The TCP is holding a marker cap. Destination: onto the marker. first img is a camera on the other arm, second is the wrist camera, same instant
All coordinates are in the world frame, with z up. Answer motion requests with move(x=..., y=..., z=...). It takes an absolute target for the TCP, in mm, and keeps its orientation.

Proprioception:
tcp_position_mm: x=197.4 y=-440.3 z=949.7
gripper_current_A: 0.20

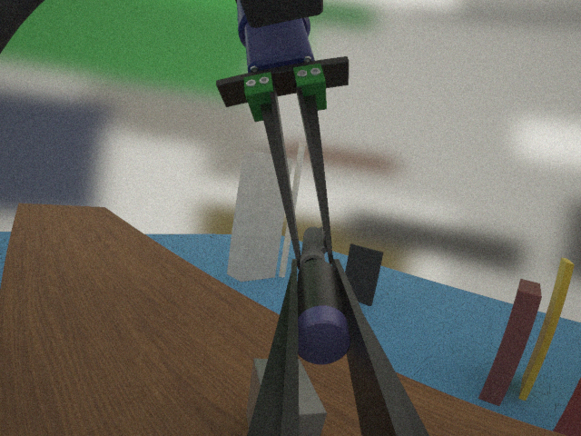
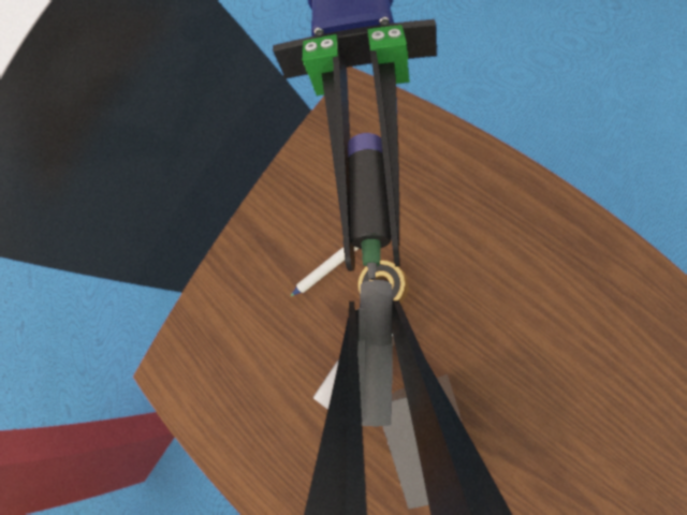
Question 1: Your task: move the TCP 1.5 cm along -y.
move(x=197.4, y=-455.3, z=949.7)
